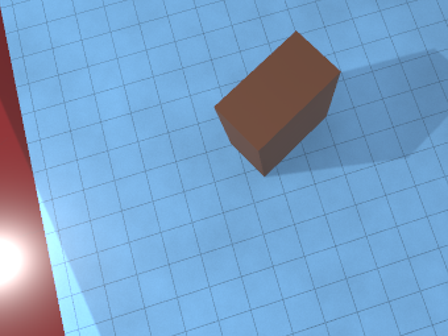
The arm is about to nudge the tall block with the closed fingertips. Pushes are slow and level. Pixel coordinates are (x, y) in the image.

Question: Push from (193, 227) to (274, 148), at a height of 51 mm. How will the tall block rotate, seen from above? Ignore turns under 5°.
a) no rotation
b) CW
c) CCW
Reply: c
